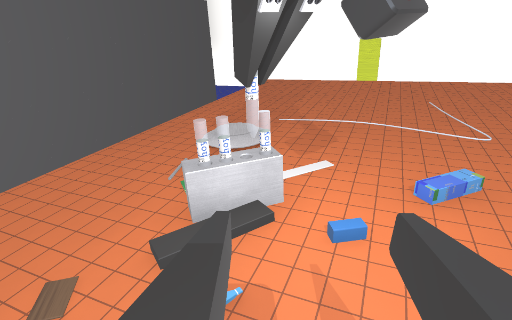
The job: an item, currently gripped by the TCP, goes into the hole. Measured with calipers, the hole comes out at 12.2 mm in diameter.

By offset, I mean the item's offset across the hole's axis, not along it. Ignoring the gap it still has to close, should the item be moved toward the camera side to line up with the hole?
No
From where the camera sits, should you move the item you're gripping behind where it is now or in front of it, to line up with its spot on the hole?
Behind
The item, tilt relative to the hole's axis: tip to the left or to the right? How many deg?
1° left
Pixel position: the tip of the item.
(253, 137)
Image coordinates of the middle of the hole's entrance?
(246, 156)
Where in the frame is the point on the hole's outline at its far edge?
(246, 153)
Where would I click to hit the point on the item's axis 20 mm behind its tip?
(252, 117)
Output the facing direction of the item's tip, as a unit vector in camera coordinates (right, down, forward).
[0.03, 0.85, 0.53]
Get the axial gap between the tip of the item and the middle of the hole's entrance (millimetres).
22.2
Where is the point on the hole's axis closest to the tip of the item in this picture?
(244, 134)
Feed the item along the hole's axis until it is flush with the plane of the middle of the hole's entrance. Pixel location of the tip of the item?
(254, 159)
